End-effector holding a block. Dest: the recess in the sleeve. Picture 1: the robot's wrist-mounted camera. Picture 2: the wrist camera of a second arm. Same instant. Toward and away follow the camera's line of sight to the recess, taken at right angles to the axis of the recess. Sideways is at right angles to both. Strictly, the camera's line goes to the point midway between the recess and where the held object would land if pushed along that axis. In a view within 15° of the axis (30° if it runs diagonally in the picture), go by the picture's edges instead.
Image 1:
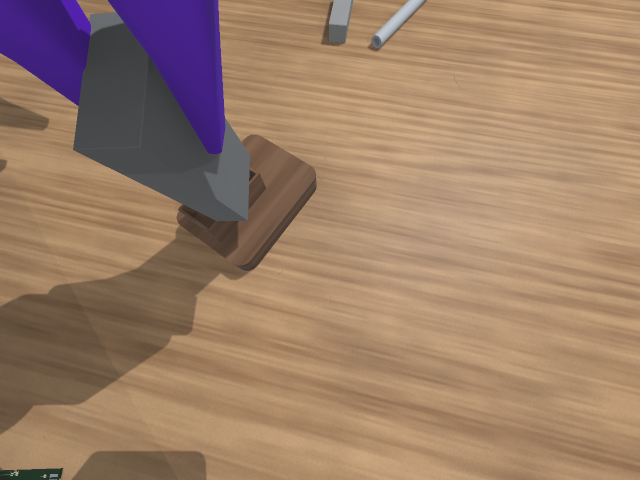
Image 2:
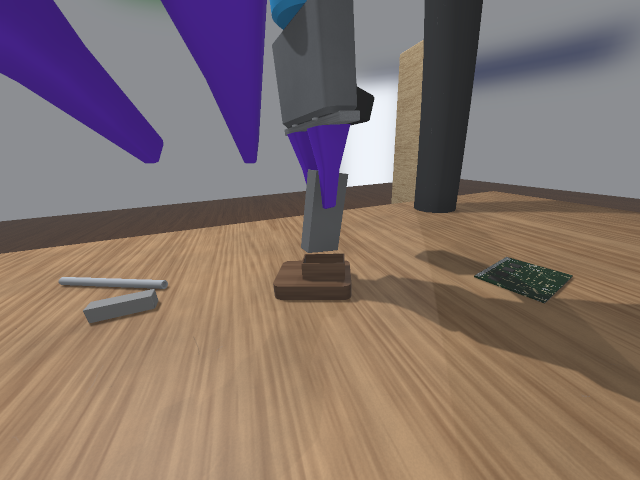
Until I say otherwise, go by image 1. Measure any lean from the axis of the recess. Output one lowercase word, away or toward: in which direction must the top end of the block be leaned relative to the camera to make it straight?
away
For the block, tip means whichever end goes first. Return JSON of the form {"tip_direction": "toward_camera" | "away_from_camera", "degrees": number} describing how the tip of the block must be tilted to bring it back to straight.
{"tip_direction": "toward_camera", "degrees": 7}
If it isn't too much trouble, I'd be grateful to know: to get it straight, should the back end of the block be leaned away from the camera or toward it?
Away
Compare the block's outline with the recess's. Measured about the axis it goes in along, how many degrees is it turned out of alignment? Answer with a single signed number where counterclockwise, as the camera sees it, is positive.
+35 degrees
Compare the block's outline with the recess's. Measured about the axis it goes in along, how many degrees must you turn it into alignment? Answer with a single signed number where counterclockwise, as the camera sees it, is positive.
-35 degrees
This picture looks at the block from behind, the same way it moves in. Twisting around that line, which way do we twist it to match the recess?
Clockwise.
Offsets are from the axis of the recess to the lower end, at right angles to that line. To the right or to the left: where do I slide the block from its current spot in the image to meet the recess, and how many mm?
To the left, 6 mm
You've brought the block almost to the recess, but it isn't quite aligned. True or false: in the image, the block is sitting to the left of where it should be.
False
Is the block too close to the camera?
Yes.
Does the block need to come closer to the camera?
No.
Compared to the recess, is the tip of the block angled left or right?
Right.
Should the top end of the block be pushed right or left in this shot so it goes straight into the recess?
Right.
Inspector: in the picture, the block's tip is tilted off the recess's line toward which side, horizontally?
Right
